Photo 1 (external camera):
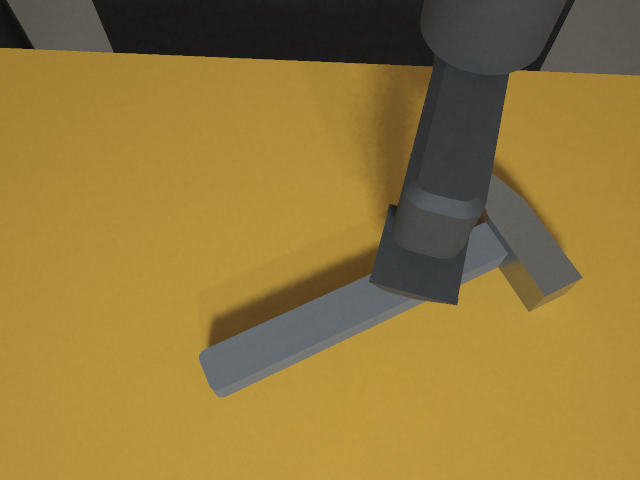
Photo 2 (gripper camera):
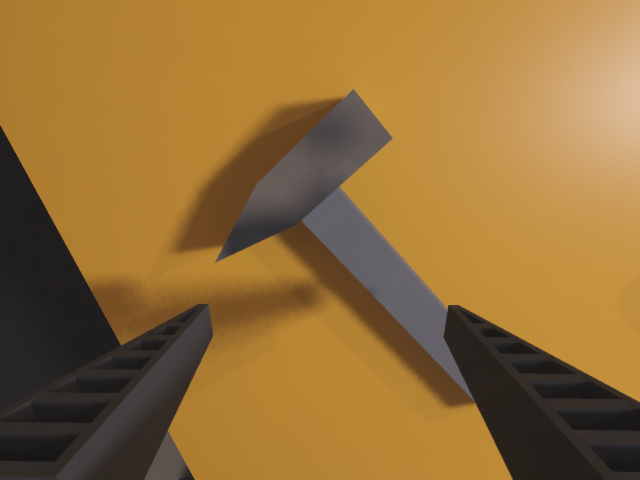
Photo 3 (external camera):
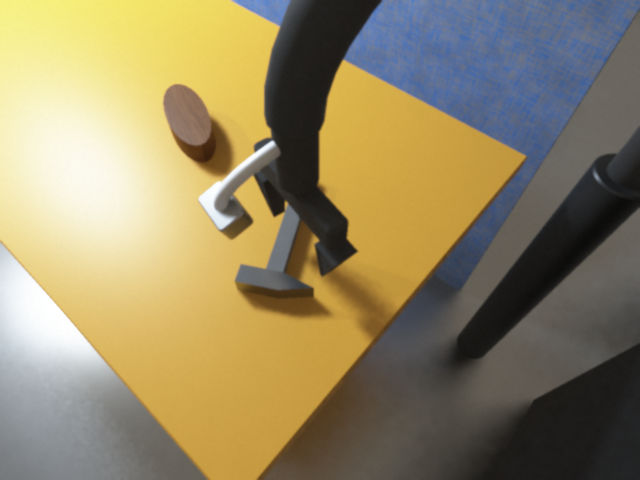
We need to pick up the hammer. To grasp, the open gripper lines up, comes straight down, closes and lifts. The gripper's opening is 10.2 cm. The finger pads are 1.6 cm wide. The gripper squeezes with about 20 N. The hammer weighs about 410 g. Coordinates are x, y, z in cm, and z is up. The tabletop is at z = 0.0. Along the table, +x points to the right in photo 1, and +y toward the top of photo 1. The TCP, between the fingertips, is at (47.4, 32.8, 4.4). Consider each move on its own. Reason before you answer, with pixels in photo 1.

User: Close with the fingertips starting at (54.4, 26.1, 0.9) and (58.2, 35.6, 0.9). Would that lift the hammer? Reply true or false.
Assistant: Open fingertips: (552, 343) and (584, 192)
Their height above the table: 0.9 cm
Way in: clear.
The fingers overlap it by 1.6 cm from their tips.
They meet a corner or a slope.
That's too steep for friction to hold.
Answer: false

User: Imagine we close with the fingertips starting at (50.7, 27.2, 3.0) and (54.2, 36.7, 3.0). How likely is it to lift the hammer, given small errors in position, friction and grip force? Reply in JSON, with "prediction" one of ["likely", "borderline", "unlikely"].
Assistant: Open fingertips: (491, 311) and (529, 156)
Their height above the table: 3.0 cm
Way in: clear.
Between the pads: nothing. They close 0.5 cm short of it.
Answer: {"prediction": "unlikely"}
